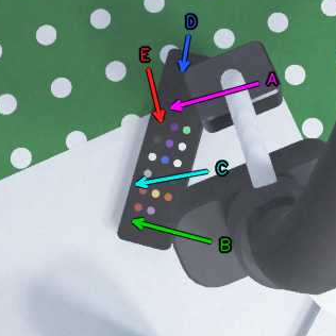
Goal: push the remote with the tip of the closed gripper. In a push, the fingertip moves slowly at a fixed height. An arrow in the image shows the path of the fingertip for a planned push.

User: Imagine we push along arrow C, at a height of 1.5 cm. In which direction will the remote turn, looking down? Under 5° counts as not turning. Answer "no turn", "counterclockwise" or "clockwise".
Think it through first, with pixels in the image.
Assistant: The push goes from (207, 171) to (137, 184).
In the image, it goes mostly left.
The center of mass is at (169, 149).
The push's line passes below the center of mass.
Pushing left, below the center of mass, turns it clockwise.
Answer: clockwise
